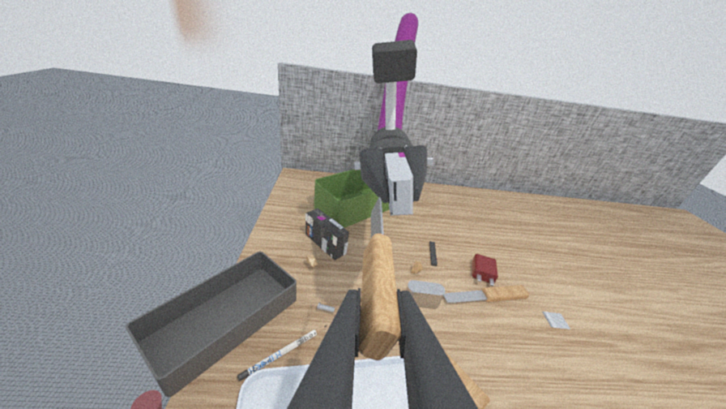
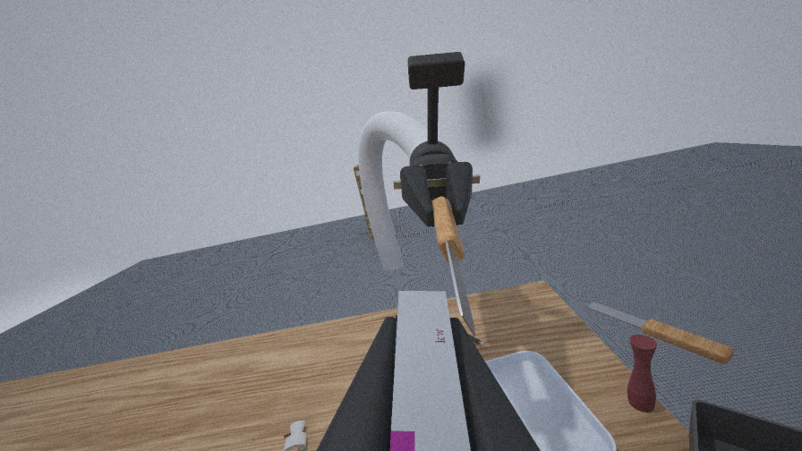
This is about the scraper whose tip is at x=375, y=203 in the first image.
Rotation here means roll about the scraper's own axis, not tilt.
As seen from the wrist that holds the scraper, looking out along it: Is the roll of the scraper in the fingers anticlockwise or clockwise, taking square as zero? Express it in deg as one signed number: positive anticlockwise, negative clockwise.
-24
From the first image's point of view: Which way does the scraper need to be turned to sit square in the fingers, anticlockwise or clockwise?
Anticlockwise
